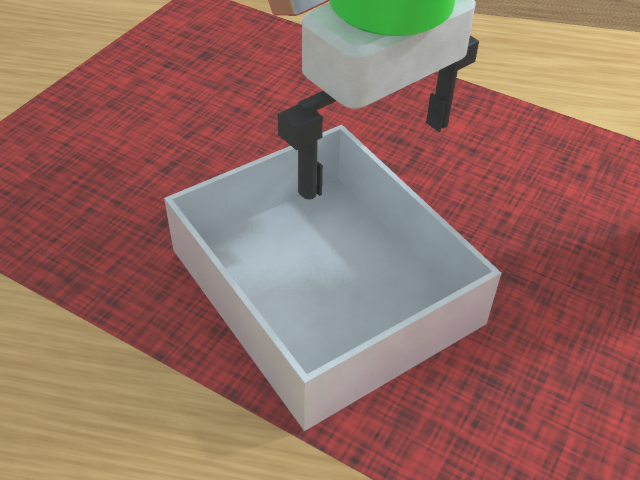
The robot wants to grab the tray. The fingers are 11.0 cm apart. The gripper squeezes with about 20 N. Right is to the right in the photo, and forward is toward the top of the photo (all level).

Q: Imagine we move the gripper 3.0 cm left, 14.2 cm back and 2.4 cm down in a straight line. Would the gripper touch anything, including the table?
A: Yes
